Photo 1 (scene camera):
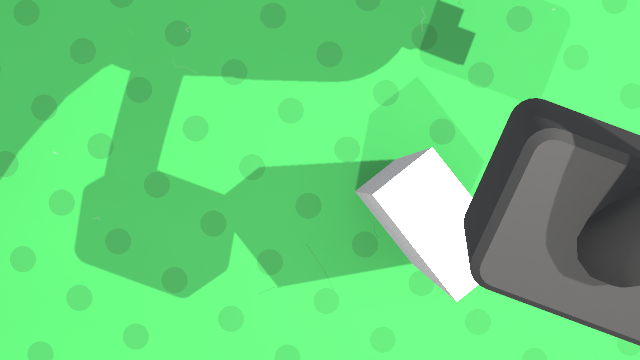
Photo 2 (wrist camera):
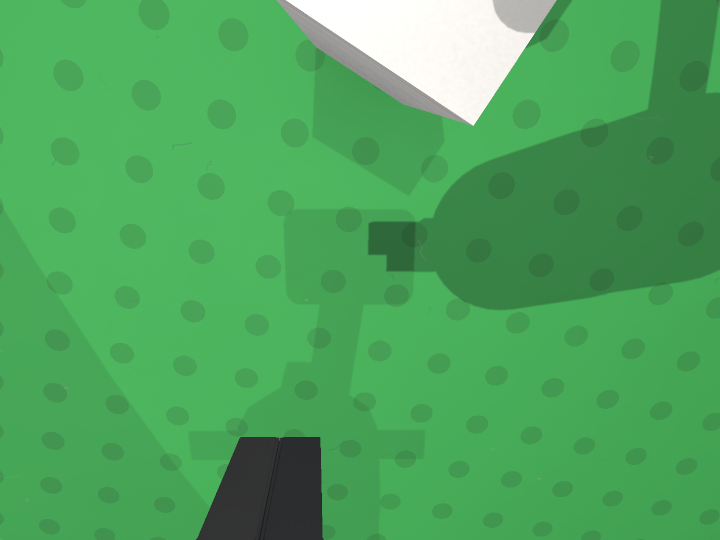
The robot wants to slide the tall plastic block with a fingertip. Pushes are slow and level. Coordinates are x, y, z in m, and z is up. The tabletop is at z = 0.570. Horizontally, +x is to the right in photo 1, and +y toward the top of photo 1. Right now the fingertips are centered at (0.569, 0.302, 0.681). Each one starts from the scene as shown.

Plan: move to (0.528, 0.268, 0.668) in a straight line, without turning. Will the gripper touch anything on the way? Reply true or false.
false

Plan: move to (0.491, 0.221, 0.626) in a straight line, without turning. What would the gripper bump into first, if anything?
The tall plastic block
